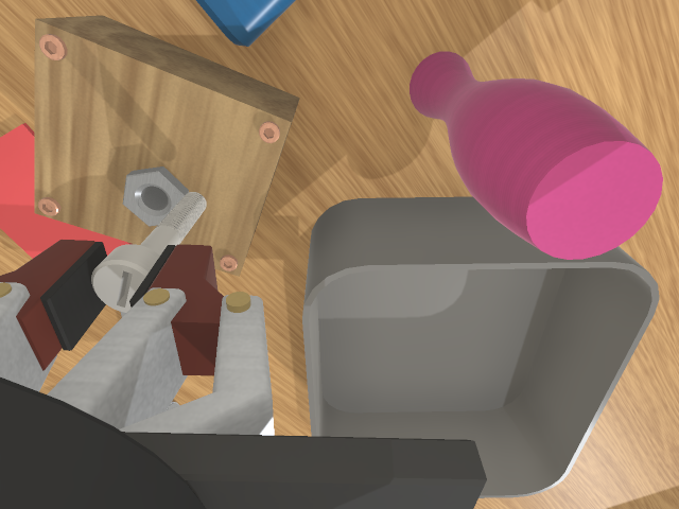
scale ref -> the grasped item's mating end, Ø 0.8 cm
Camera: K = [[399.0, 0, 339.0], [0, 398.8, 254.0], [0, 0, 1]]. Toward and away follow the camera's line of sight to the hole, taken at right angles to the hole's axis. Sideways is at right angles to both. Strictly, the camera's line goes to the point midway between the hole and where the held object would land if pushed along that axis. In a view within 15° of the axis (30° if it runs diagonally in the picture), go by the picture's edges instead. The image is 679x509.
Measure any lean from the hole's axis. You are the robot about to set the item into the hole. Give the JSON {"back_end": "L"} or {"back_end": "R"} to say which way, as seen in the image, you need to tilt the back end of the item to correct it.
{"back_end": "R"}
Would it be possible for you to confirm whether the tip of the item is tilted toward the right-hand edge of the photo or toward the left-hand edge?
It is tilted toward the right-hand edge.
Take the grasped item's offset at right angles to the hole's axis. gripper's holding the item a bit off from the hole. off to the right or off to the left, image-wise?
to the right
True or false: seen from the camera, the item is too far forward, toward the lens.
True
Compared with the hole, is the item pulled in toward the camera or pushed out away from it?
Pulled in
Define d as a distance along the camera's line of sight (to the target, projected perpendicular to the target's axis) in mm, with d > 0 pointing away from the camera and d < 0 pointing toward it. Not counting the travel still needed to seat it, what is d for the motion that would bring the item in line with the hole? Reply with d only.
12
